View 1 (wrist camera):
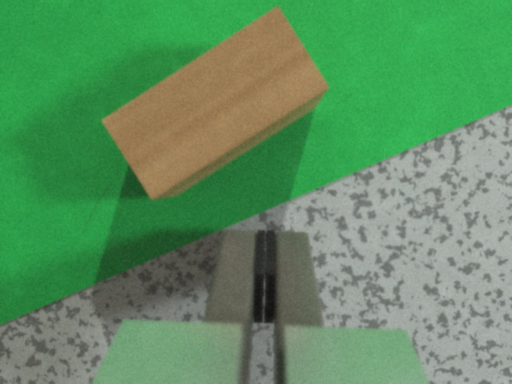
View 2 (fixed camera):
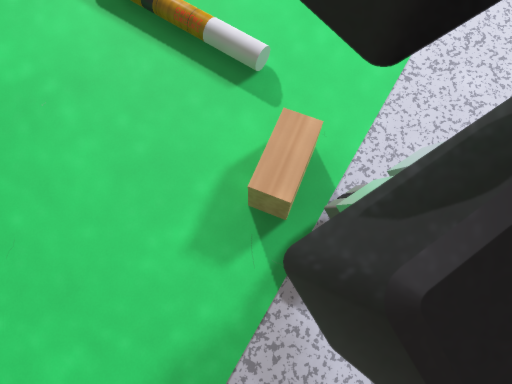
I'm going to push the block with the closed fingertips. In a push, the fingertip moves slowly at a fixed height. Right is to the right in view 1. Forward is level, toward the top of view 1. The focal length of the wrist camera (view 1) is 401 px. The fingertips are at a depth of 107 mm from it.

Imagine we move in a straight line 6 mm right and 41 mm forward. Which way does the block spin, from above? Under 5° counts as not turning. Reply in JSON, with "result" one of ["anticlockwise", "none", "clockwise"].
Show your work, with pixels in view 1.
The push goes from (265, 252) to (288, 98).
In view 1, it goes mostly up.
The center of mass is at (220, 113).
The push's line passes right of the center of mass.
Pushing up, right of the center of mass, turns it counterclockwise.
Answer: {"result": "anticlockwise"}

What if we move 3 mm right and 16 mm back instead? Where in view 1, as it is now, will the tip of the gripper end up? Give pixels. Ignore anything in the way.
(278, 312)

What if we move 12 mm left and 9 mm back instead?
(220, 285)

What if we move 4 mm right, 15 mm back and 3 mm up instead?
(278, 311)

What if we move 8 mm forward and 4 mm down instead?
(265, 223)

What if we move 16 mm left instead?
(206, 252)
